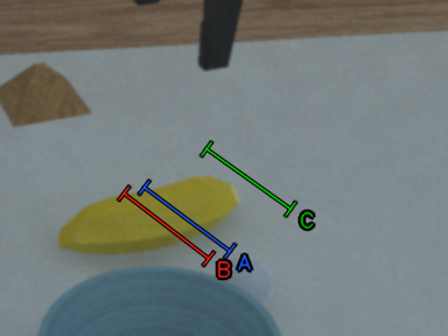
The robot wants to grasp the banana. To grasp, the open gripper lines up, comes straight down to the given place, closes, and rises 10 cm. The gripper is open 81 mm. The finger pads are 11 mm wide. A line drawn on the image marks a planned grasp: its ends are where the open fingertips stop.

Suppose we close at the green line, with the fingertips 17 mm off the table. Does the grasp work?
No.
